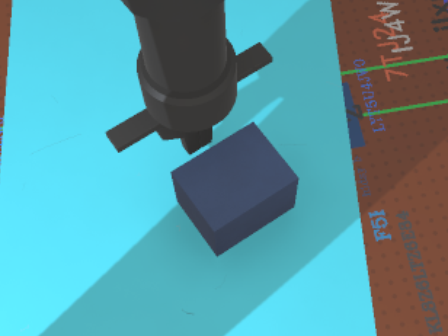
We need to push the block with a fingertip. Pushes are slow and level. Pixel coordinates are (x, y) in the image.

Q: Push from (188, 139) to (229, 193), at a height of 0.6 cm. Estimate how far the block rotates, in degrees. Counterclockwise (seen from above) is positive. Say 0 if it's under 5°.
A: 0

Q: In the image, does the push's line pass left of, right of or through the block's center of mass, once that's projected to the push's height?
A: Through it

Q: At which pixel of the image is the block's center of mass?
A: (234, 190)

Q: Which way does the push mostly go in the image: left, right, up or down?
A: down
